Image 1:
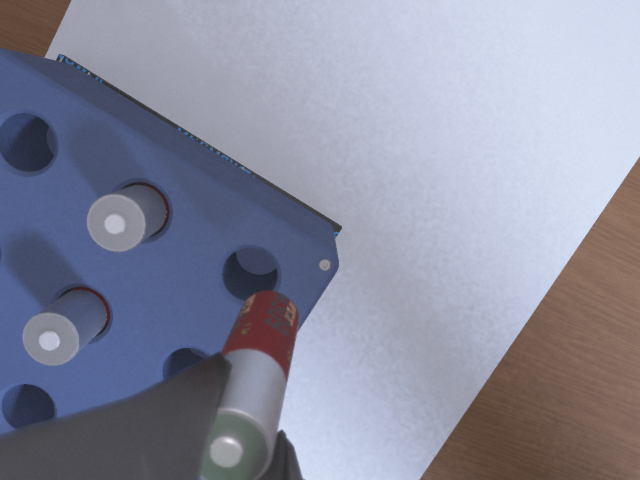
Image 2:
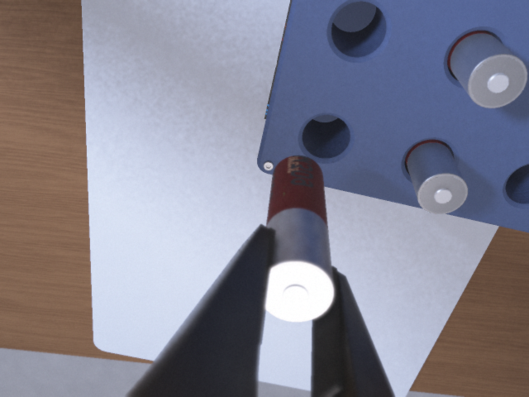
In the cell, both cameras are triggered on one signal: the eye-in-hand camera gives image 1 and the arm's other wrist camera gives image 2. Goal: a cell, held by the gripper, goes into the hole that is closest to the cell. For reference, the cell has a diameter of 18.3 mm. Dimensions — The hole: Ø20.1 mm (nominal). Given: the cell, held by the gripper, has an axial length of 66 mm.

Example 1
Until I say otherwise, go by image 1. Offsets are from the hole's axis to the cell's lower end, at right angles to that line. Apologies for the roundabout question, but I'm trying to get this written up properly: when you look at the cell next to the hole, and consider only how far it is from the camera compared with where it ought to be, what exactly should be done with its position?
Move it closer to the camera
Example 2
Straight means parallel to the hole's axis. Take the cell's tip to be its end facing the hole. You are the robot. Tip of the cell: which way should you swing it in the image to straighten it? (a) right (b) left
b
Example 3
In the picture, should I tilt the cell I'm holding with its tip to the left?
Yes
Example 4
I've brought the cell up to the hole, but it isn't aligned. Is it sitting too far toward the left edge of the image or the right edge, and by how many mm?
The right edge, 11 mm
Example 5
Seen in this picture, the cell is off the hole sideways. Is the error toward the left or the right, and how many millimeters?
Toward the right, 11 mm
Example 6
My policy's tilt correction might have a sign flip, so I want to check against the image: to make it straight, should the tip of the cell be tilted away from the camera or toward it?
The tip should be tilted away from the camera.
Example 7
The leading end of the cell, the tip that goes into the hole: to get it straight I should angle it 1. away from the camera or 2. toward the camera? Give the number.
1
